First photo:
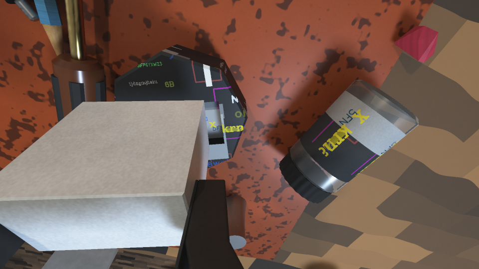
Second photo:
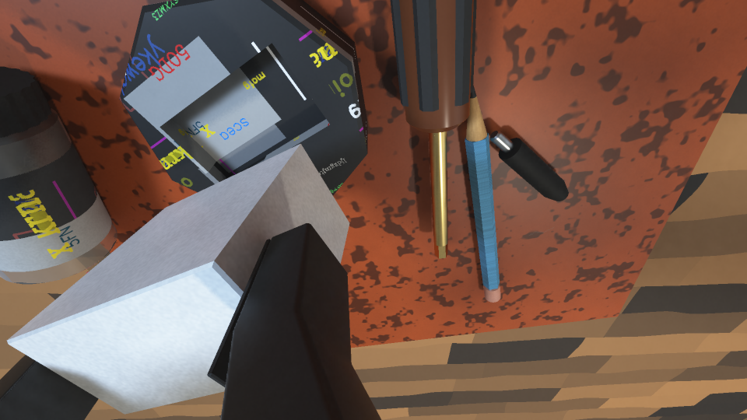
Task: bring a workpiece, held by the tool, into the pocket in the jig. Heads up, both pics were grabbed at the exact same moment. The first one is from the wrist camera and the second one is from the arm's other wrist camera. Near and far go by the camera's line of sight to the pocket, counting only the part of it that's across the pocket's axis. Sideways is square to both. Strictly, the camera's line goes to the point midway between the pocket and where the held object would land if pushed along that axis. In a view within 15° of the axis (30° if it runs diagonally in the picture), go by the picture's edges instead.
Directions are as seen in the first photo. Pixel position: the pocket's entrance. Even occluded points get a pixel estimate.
(181, 127)

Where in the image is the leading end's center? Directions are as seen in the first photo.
(152, 127)

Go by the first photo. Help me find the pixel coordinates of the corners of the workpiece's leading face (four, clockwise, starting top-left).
(85, 102), (202, 100), (208, 147), (110, 149)

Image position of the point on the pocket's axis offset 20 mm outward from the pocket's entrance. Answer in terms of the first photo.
(171, 145)

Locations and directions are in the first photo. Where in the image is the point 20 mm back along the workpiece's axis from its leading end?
(135, 161)

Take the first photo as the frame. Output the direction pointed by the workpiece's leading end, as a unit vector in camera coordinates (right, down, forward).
[-0.04, -0.61, 0.79]

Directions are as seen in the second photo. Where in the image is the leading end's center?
(257, 214)

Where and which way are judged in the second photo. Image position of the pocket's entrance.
(245, 125)

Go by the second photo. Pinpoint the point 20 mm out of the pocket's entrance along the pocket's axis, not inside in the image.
(223, 155)

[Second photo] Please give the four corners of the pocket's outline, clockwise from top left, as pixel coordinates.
(159, 127), (271, 43), (330, 124), (225, 187)

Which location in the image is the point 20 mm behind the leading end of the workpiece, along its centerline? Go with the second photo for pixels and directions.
(224, 262)

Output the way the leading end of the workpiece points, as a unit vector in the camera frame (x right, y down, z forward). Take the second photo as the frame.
[0.06, -0.53, 0.85]

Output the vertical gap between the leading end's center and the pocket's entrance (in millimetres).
30.0

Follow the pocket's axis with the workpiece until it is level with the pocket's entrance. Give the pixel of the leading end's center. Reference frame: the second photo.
(280, 160)

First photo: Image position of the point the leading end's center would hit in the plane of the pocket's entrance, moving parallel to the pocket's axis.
(172, 101)

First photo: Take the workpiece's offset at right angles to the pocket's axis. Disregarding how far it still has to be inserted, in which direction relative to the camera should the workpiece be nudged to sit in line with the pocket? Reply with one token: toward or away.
away

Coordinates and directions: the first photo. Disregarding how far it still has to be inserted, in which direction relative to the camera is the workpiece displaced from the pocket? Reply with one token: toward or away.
toward

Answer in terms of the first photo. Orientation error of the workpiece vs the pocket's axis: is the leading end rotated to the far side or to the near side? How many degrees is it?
6° to the near side

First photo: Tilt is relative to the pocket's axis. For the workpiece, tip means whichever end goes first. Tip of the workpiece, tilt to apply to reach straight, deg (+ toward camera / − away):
-6°

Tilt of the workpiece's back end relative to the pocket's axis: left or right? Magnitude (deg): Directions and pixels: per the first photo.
6° right

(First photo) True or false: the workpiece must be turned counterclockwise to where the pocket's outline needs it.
True

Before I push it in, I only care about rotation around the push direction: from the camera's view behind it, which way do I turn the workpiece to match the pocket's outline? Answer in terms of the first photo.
Counterclockwise

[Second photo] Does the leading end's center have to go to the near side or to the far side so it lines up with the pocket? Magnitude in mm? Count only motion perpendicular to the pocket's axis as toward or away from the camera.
5.2 mm to the near side

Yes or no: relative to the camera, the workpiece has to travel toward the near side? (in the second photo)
Yes
